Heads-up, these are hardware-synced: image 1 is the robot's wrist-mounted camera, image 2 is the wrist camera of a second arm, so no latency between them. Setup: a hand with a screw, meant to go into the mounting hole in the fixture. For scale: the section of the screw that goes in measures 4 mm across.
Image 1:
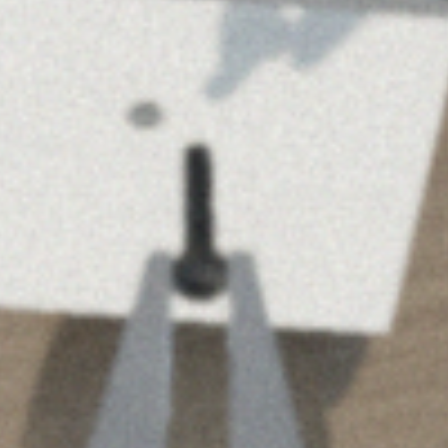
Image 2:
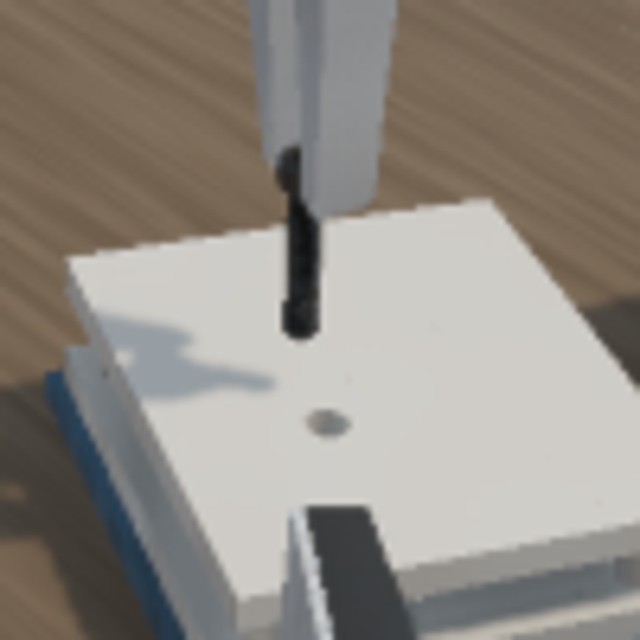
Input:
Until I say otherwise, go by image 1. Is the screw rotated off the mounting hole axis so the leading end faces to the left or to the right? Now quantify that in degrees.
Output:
Left, 2.1°

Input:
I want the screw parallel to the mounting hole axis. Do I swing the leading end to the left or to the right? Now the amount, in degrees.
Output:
Right, 2.1°

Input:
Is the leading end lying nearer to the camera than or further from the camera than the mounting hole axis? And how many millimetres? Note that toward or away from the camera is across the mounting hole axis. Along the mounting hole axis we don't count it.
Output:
Nearer, 1.1 mm
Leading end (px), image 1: (197, 152)
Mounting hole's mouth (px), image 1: (145, 115)
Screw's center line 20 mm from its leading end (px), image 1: (200, 275)
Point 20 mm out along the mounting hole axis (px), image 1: (136, 231)
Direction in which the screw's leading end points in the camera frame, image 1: [-0.04, -0.48, 0.87]
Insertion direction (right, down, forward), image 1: [0.00, -0.51, 0.86]
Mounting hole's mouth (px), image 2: (327, 423)
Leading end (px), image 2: (300, 331)
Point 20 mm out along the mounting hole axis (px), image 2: (344, 268)
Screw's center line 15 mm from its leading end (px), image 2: (305, 211)
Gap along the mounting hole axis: 7.7 mm
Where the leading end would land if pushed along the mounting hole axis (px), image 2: (294, 389)
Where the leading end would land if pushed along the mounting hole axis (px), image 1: (198, 111)

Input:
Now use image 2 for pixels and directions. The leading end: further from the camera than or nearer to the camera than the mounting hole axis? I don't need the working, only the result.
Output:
Further

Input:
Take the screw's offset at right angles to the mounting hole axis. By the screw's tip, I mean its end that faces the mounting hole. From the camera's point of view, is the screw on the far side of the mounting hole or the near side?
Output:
The far side
